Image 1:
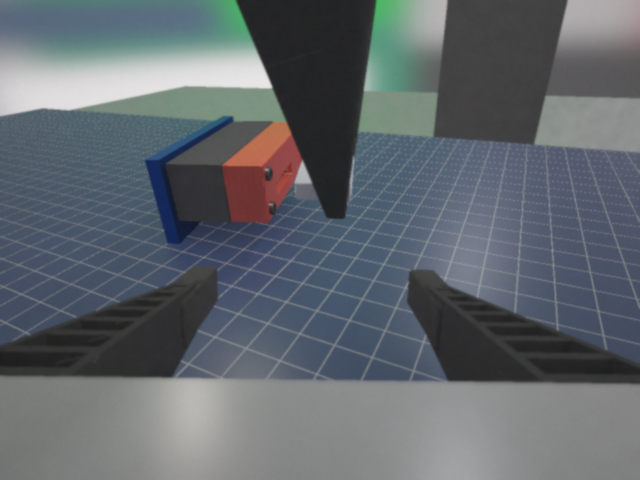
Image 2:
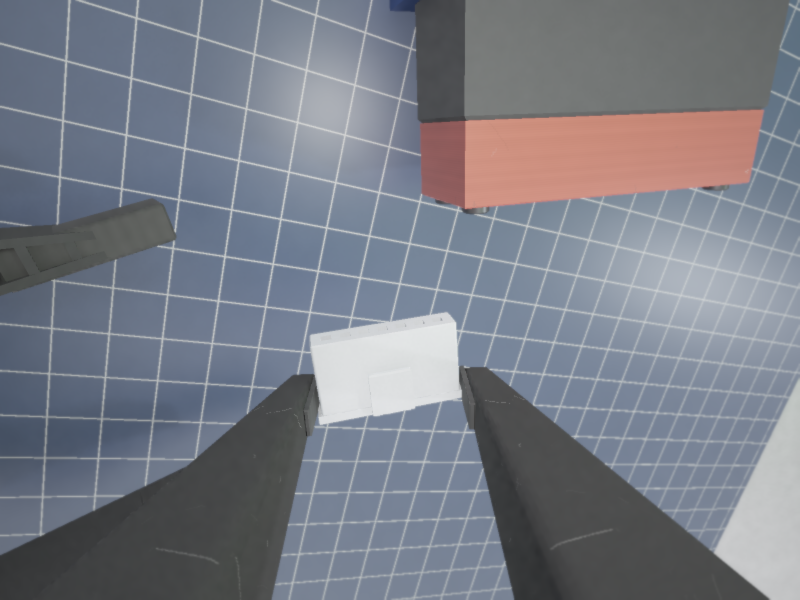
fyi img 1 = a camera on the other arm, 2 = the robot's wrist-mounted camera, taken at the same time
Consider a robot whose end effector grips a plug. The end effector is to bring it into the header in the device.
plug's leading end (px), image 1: (301,171)
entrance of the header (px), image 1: (284,177)
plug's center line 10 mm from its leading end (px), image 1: (327,171)
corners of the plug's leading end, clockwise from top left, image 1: (306,145), (307,161), (295,200), (294,183)
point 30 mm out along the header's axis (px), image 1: (338,178)
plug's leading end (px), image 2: (382,328)
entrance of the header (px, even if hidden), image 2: (548,189)
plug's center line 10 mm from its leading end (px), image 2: (386,367)
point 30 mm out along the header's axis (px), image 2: (542,289)
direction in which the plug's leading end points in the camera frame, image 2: [-0.09, -0.93, -0.36]
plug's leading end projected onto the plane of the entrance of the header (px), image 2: (376,222)
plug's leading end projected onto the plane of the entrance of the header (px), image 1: (242,170)

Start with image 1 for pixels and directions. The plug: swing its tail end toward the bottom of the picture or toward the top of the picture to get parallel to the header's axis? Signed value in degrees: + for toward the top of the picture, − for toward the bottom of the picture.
-1

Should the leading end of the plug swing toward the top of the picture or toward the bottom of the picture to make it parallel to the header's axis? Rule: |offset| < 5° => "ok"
ok

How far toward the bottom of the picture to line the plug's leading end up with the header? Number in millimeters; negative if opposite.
3.0

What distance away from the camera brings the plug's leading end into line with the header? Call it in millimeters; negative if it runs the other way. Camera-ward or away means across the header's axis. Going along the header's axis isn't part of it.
62.7

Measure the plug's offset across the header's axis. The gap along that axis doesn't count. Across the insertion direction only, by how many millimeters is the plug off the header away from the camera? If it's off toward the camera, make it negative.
-62.7 mm

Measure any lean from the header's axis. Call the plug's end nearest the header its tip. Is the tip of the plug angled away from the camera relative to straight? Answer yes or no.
no

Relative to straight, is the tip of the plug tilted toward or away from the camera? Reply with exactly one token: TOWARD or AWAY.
TOWARD

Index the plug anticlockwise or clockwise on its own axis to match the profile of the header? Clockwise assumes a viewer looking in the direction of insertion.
clockwise

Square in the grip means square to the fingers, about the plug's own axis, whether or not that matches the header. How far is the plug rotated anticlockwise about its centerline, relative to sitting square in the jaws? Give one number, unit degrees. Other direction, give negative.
-10
